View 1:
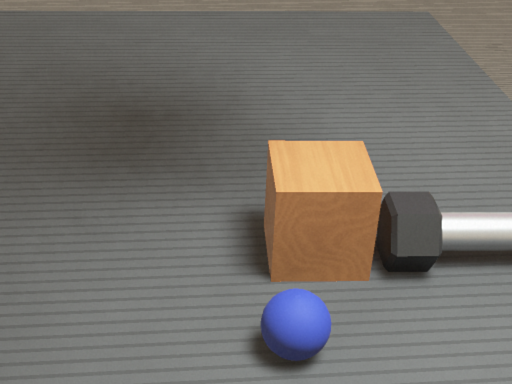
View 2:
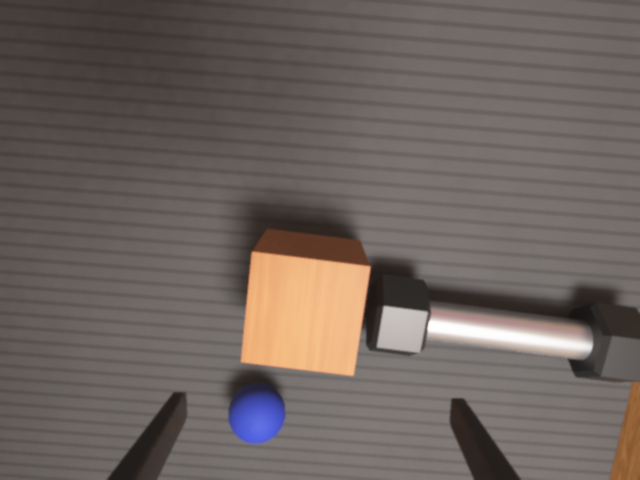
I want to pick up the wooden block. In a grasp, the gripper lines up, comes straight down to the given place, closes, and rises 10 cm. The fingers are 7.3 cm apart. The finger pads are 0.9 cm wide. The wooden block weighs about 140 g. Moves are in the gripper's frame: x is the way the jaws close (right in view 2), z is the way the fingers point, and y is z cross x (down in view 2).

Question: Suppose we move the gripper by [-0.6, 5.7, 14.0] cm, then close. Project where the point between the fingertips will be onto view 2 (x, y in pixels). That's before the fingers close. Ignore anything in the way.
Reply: [309, 363]

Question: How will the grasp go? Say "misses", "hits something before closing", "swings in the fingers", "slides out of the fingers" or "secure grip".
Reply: misses
